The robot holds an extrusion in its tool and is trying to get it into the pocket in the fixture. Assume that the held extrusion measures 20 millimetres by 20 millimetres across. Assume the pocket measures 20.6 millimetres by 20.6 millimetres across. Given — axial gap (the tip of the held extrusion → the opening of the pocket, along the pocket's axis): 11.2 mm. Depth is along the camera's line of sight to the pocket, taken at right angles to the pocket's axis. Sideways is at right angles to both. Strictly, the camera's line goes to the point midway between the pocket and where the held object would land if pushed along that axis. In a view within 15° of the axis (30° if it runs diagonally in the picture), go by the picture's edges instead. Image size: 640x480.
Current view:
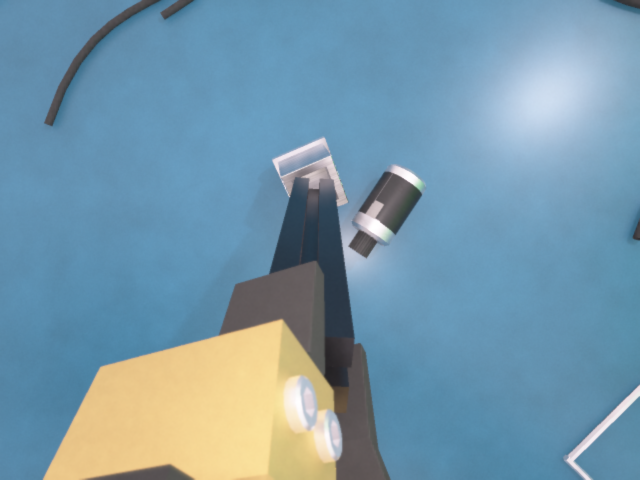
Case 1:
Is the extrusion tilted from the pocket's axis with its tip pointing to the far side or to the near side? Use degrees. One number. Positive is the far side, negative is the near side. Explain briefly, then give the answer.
If it were straight, the extrusion would be seen about 22° from end-on
It's seen about 16° from end-on
Its back end leans 22 - 16 = 6° to the near side, so its tip points to the far side
Answer: 6
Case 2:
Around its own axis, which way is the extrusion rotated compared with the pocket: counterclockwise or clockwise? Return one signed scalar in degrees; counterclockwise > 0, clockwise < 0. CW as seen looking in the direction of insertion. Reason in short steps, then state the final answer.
Across its tip, its midline runs from [294, 195] to [332, 197]
Matched to the pocket, that would run from [295, 203] to [331, 190]
So it's rolled about 25° clockwise
Answer: -25
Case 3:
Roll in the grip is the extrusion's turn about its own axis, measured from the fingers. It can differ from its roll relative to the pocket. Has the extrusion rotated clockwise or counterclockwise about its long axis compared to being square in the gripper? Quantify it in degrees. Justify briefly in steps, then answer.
Across its tip, its midline runs from [294, 195] to [332, 197]
Square in the fingers, that would run from [296, 203] to [331, 189]
So it's rolled about 26° clockwise
Answer: 26 degrees clockwise
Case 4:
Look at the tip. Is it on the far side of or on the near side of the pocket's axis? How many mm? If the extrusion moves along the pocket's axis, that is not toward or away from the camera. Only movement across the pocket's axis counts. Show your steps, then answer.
Tip at [313, 196], pocket at [315, 190]
Gap along the axis ≈ 11.2 mm
Pushed straight in, it lands at [310, 189]
Its miss has a component of 2.3 px to the near side
Scale that way ≈ 1.7 px/mm
Offset = 2.3 / 1.7 = 1.4 mm
Answer: 1.4 mm to the near side
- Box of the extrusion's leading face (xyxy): [293, 177, 333, 215]
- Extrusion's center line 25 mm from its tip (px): [312, 212]
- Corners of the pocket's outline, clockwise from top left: [291, 181], [326, 166], [339, 198], [305, 213]
